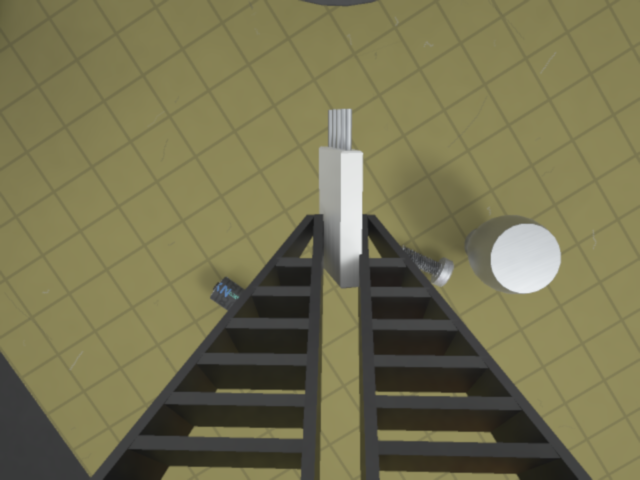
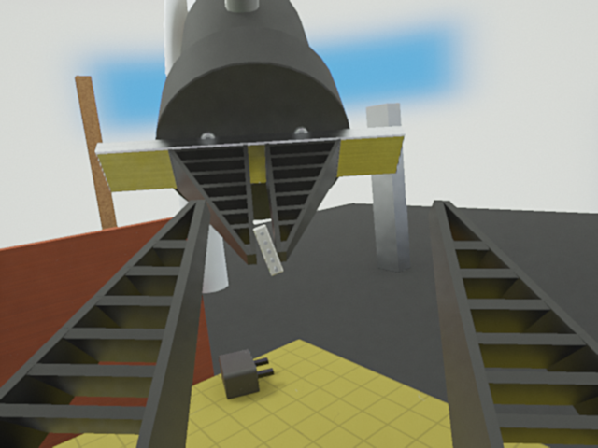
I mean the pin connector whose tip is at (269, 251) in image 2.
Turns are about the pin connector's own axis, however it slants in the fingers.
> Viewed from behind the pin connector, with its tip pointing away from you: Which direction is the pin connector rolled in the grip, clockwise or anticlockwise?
clockwise
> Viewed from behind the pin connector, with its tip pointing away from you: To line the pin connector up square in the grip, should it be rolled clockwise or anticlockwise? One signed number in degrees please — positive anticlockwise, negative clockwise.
16.8
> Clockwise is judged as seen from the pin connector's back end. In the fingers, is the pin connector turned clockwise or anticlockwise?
clockwise
